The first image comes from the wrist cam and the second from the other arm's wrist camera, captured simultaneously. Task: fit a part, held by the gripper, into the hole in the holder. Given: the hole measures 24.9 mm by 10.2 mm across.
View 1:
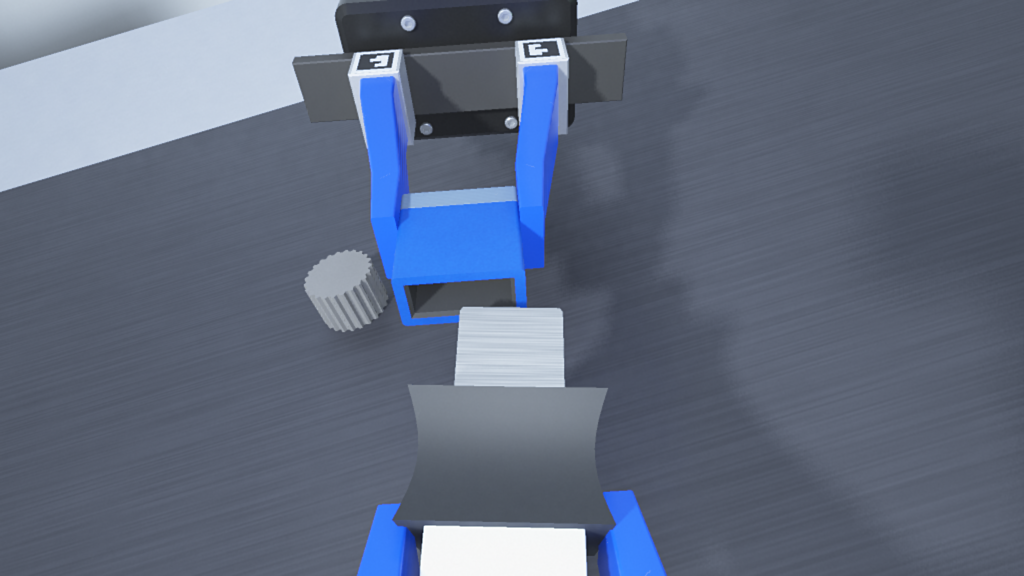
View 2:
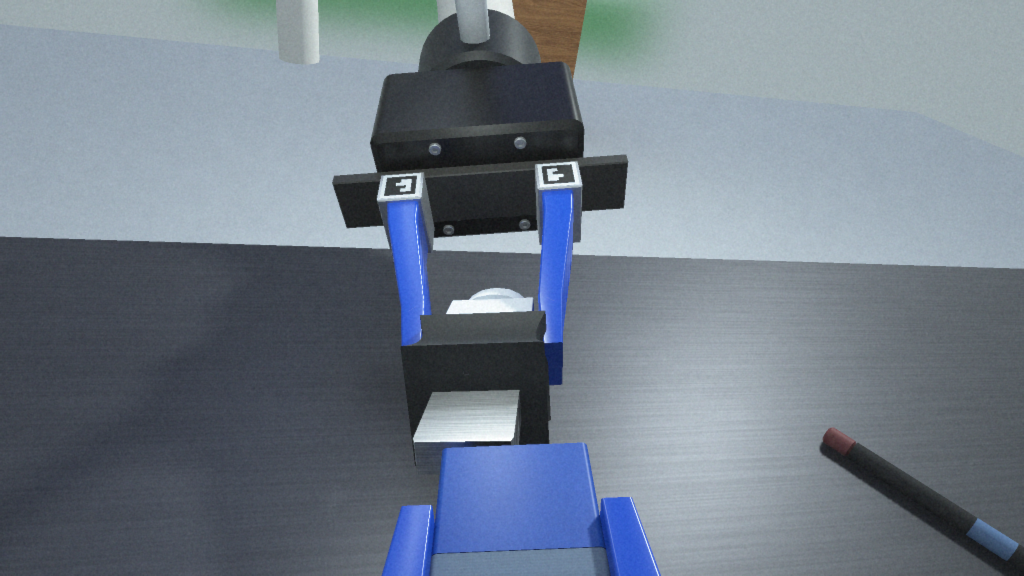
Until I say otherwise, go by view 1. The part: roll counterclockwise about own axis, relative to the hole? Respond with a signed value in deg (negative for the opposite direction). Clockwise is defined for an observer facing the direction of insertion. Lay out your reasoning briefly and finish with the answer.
Across its tip, its midline runs from (464, 315) to (558, 317)
Matched to the hole, that would run from (464, 316) to (558, 316)
So it's rolled about 2° clockwise
Final answer: -2
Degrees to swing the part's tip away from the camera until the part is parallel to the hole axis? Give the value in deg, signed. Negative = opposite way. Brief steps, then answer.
If it were straight, the part would be seen about 48° from end-on
It's seen about 61° from end-on
Its back end leans 61 - 48 = 13° farther from the camera, so its tip points closer to the camera
Final answer: +13
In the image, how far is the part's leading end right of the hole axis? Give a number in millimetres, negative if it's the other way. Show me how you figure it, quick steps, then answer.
Tip at (511, 316), hole at (461, 298)
Gap along the axis ≈ 6.3 mm
Pushed straight in, it lands at (510, 297)
Its miss has a component of 48.7 px right
Scale that way ≈ 4.04 px/mm
Offset = 48.7 / 4.04 = 12.1 mm
Final answer: +12.1
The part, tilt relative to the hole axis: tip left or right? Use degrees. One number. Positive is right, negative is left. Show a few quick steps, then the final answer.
Tip at (511, 316)
50 mm back along its center line: (505, 537)
If it were straight, that would be at (525, 519)
The difference has a component of 18.0 px left
At about 5.23 px/mm, that's 18.0 / 5.23 = 3.4 mm
Its back end leans asin(3.4 / 50) = 4° that way, so its tip points right
Final answer: +4
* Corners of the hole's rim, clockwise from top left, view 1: (407, 288), (510, 280), (512, 308), (414, 315)
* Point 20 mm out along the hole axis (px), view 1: (460, 363)
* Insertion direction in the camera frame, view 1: [-0.05, -0.71, 0.70]
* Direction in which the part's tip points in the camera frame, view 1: [0.02, -0.85, 0.52]
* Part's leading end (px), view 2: (463, 457)
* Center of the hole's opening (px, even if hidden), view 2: (515, 473)
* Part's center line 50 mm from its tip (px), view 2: (486, 369)
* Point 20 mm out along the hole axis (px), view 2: (513, 414)
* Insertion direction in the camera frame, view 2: [0.02, 0.49, -0.87]
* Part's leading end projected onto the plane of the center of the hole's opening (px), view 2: (462, 478)
